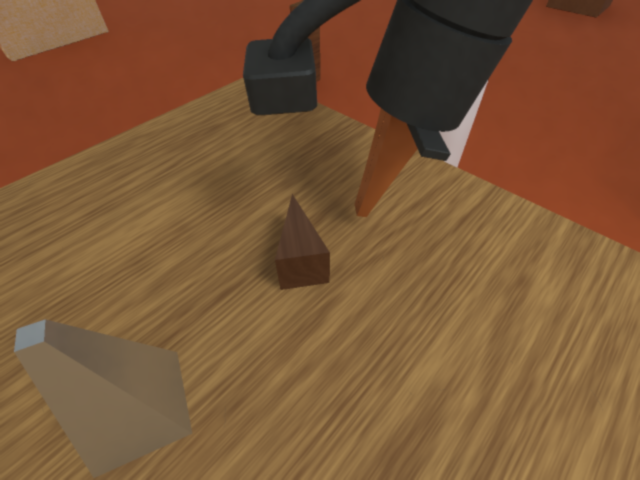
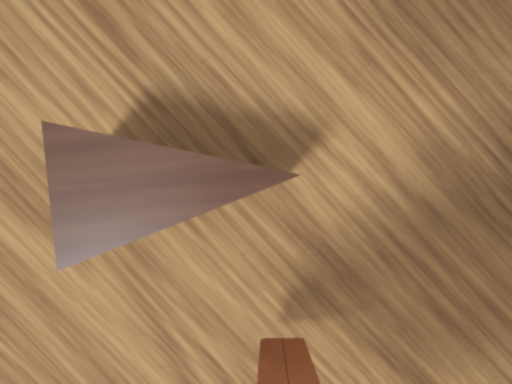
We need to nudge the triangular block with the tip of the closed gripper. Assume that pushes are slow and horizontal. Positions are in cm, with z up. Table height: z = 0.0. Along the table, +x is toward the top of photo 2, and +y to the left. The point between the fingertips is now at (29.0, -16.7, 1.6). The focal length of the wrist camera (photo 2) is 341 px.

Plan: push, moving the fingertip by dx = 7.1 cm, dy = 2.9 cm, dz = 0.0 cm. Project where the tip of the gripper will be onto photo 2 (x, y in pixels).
(194, 135)

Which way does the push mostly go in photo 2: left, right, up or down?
up

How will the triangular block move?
It slides, and turns counterclockwise by about 50° (seen from above).

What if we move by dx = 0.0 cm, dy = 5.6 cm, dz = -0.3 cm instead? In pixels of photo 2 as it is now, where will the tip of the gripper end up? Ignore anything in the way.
(120, 343)
